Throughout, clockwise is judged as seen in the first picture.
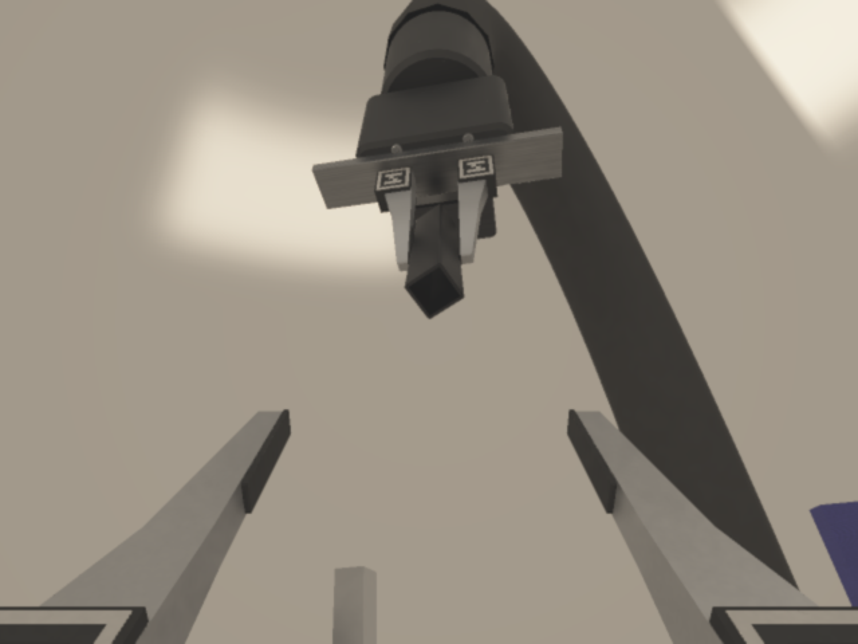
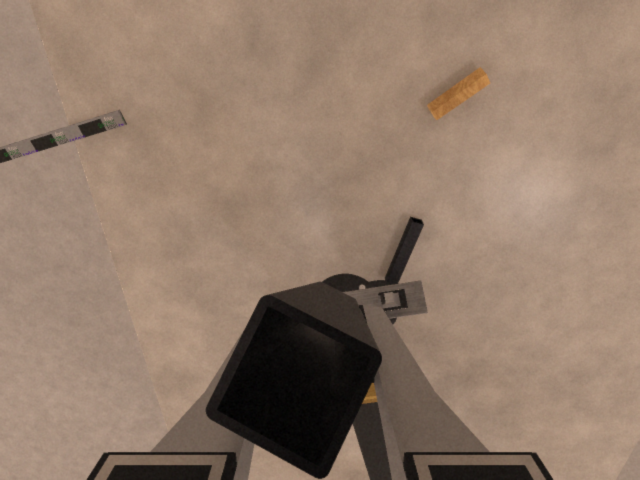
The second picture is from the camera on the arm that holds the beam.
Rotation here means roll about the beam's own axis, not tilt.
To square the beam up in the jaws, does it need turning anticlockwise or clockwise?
clockwise
